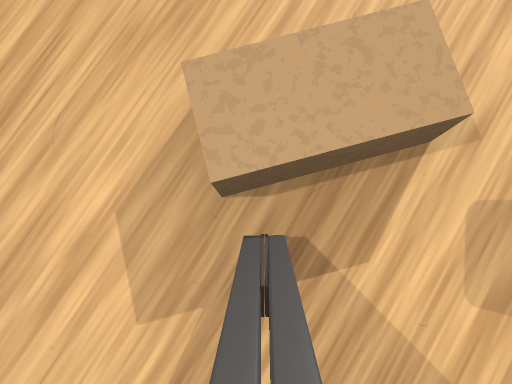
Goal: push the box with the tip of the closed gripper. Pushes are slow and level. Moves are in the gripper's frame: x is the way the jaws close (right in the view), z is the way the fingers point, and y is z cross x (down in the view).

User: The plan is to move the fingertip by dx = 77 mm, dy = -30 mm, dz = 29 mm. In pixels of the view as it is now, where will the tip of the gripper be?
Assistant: (485, 125)

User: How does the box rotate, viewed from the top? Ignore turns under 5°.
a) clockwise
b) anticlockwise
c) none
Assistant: c
